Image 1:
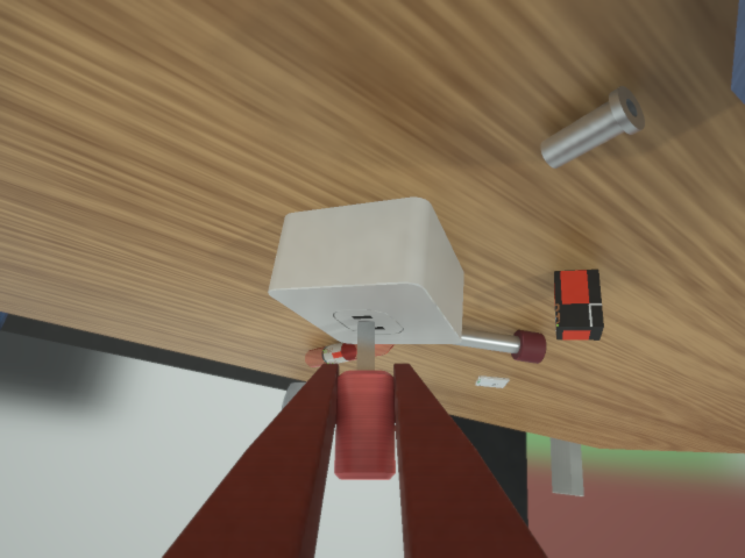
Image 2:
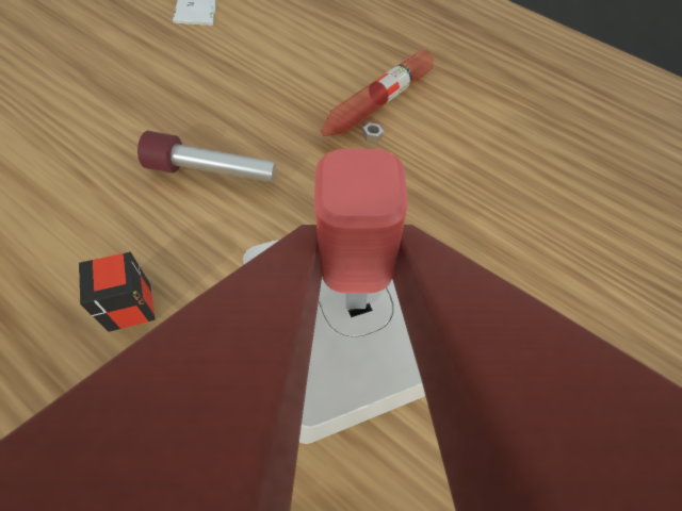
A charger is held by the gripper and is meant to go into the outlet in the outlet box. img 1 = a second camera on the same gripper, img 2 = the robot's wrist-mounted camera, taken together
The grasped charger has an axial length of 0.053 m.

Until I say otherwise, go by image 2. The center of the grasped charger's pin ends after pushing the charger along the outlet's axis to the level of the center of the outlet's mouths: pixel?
(354, 291)
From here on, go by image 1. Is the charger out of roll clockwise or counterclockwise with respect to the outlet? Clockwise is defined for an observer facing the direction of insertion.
Clockwise
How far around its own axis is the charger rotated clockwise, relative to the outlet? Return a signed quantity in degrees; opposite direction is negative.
21.7
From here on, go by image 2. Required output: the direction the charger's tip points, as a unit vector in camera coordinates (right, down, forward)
[0.00, 0.50, 0.86]
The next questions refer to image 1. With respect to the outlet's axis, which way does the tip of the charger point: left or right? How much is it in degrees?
Left, 6.3°
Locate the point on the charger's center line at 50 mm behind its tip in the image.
(365, 468)
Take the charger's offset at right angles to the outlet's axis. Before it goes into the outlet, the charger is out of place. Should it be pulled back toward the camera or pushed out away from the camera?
Pulled back
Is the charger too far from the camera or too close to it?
Too far from the camera, by 0.8 mm.
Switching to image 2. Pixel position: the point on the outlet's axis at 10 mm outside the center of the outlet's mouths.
(357, 279)
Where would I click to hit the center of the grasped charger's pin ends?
(355, 289)
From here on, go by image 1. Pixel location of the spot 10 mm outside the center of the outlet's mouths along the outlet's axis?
(365, 348)
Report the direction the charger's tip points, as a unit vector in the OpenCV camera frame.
[0.00, -0.91, 0.42]
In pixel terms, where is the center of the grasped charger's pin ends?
(366, 327)
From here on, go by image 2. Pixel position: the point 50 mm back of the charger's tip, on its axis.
(360, 190)
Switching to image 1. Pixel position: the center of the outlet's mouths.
(368, 322)
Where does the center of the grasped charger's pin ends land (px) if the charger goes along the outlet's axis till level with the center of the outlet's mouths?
(367, 323)
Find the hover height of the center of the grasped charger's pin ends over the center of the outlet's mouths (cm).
0.17 cm
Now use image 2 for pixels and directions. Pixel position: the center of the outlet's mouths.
(352, 293)
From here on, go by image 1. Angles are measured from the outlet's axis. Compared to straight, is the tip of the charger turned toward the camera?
No
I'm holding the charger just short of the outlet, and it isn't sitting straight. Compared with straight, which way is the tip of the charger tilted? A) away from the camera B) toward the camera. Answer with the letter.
A
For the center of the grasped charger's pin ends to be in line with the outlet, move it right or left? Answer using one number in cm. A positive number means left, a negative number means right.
-0.06
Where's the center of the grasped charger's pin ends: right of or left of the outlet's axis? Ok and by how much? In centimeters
Left, 0.06 cm
